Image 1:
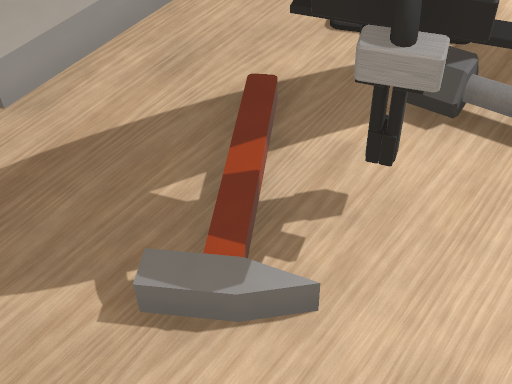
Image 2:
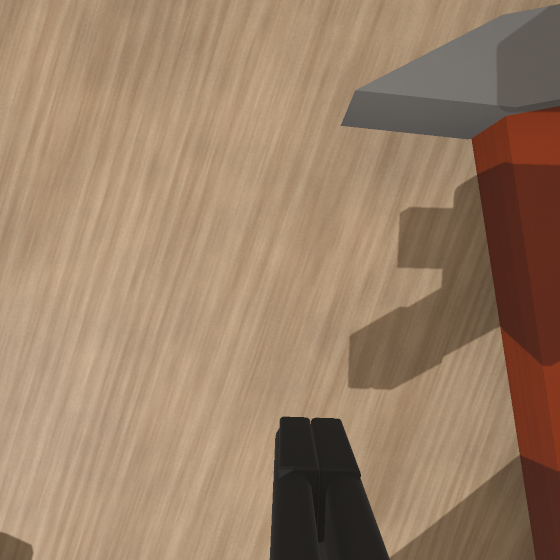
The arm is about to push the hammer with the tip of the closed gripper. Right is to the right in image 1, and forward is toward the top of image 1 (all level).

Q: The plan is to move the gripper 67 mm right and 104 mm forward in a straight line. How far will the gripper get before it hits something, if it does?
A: About 101 mm
